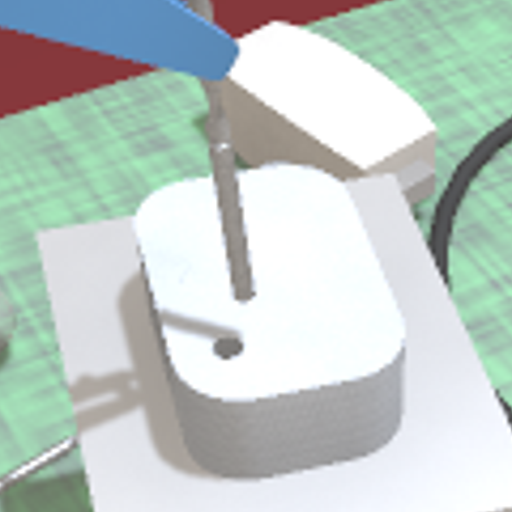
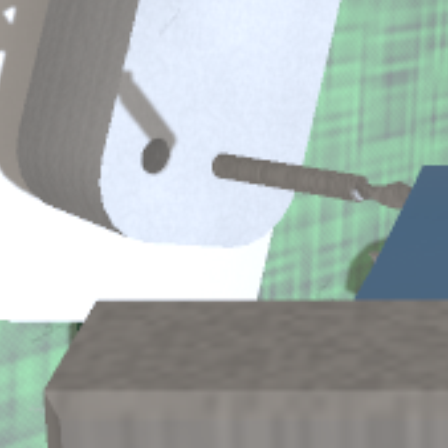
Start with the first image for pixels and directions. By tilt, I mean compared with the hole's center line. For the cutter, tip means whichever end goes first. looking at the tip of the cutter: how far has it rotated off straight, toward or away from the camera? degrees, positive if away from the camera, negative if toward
-5.8°
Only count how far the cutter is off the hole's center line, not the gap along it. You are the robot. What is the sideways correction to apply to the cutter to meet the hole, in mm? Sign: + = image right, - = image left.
-3.2 mm
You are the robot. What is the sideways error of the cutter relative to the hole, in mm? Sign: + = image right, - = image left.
+3.2 mm
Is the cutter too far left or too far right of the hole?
right
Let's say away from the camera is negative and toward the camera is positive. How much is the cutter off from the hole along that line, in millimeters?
-1.5 mm
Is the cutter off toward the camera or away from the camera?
away from the camera
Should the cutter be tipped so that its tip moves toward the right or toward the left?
Its tip should move toward the left.
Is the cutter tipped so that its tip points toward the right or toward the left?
Its tip points toward the right.
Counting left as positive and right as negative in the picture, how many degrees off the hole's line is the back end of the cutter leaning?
3.0°
